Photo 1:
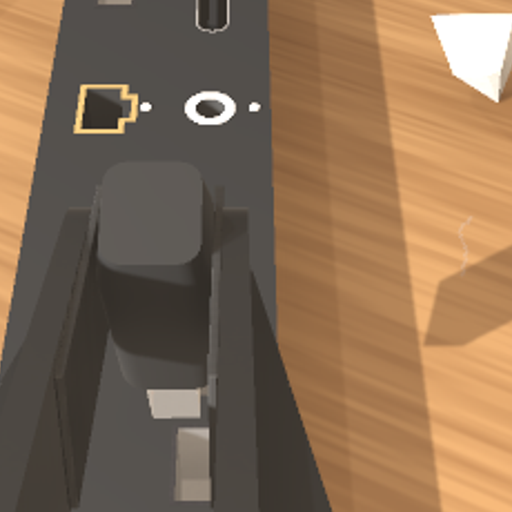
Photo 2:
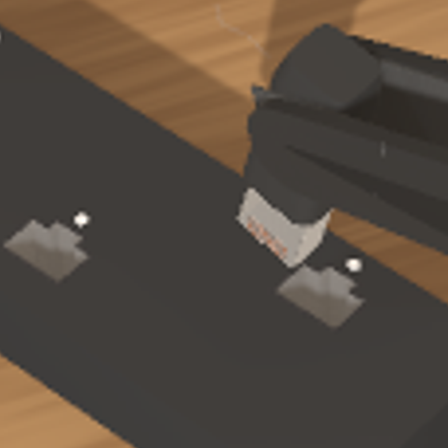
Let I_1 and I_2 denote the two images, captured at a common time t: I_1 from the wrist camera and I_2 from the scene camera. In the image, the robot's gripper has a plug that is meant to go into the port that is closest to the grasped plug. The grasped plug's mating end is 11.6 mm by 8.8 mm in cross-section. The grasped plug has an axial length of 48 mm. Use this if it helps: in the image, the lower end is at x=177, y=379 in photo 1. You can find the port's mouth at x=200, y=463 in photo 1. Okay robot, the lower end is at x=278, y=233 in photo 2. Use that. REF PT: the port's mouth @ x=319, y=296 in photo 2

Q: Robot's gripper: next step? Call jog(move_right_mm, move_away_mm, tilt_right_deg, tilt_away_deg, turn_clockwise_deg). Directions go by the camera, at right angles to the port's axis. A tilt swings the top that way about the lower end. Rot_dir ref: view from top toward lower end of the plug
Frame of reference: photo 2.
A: jog(6.3, -1.4, -11, 10, 0)
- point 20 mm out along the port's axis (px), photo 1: x=196, y=385
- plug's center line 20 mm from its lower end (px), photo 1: x=168, y=322
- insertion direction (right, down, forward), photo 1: [0.00, 0.65, 0.76]
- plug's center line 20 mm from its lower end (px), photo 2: x=300, y=165
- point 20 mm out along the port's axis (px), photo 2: x=317, y=212
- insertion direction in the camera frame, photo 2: [0.09, 0.76, 0.64]
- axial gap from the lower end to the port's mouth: 0.0134 m
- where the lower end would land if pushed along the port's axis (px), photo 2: x=279, y=289
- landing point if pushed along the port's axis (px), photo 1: x=181, y=430
